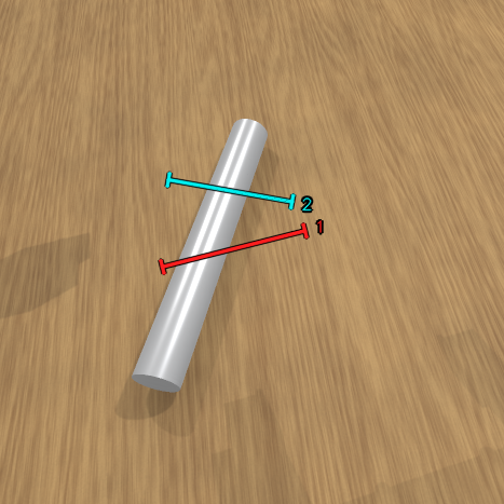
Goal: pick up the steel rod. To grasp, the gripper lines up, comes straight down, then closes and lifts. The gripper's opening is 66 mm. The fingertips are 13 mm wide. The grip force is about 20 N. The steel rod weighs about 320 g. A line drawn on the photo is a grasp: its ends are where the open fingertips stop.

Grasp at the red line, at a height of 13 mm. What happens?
It slips out of the fingers as they lift.
